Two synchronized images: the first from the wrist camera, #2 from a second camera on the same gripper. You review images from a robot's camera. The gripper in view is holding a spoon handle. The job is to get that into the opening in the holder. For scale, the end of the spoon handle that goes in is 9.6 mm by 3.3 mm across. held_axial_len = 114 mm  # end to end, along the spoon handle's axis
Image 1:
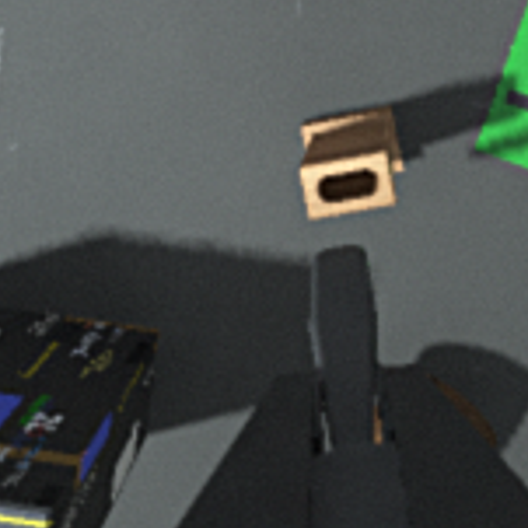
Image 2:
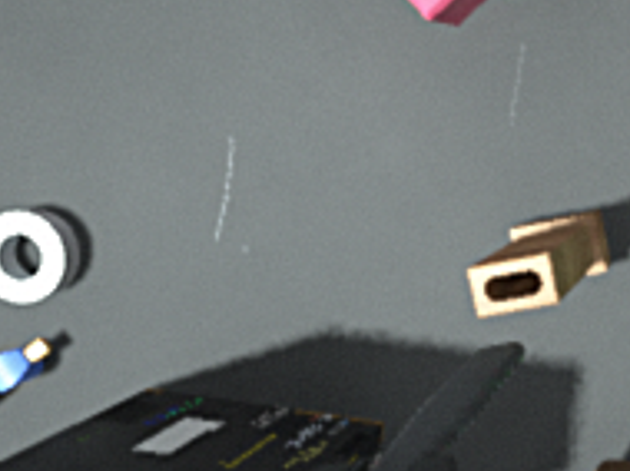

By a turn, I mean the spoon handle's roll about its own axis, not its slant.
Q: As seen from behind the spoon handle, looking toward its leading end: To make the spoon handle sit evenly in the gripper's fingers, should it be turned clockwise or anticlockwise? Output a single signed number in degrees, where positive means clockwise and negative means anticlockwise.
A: 6

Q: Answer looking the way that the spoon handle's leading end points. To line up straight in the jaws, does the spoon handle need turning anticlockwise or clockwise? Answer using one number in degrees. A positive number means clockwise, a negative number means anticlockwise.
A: 6
